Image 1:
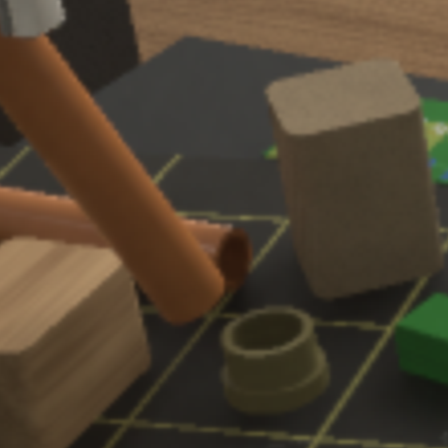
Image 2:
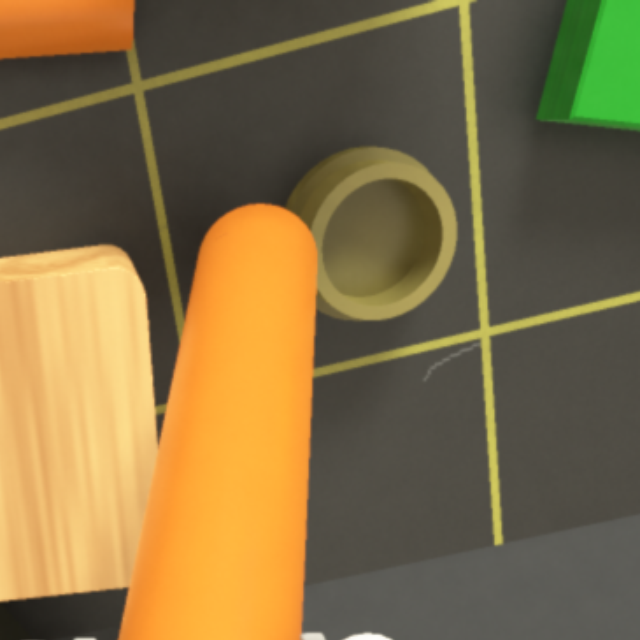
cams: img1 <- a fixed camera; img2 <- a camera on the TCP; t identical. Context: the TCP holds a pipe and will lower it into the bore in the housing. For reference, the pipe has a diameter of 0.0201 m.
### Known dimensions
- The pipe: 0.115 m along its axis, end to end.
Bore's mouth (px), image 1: (267, 331)
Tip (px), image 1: (193, 297)
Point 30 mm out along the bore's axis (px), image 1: (249, 240)
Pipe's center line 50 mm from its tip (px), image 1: (101, 174)
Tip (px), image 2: (257, 263)
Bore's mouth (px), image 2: (382, 243)
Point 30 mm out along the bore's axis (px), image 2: (433, 264)
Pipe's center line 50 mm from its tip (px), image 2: (237, 422)
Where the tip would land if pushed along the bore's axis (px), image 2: (250, 258)
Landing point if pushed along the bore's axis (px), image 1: (198, 319)
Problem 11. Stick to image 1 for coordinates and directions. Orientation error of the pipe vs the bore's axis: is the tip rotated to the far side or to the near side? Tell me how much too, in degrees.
Far side, 7°
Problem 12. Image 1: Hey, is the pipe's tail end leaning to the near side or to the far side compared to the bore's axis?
Near side
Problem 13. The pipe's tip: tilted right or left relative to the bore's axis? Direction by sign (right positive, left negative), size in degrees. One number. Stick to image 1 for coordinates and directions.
20
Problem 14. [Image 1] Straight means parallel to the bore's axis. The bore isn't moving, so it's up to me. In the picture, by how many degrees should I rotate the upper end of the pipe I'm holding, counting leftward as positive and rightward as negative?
-20°
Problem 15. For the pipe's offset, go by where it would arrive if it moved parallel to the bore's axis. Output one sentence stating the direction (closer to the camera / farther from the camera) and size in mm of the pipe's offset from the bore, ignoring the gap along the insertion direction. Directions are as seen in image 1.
The pipe is 14.1 mm farther from the camera.
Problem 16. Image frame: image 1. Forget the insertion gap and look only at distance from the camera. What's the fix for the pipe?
Move it toward the camera.
